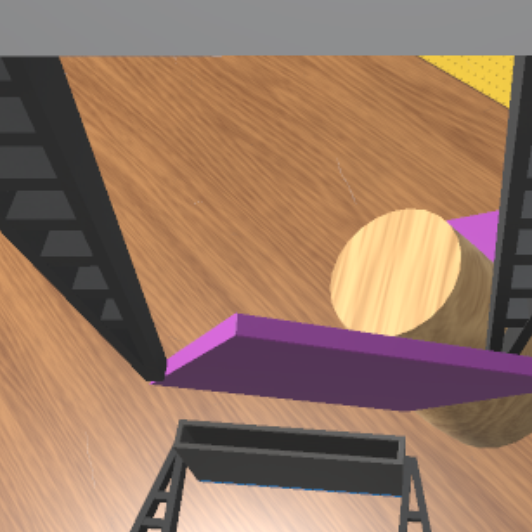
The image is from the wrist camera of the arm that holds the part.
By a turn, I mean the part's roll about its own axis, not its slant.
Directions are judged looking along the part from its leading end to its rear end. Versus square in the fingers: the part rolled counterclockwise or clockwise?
Counterclockwise
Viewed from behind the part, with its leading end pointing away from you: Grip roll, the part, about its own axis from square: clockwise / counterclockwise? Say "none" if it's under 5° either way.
none
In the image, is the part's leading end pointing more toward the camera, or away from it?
Away
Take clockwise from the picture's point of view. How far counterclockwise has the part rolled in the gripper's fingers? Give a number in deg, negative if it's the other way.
-3.9
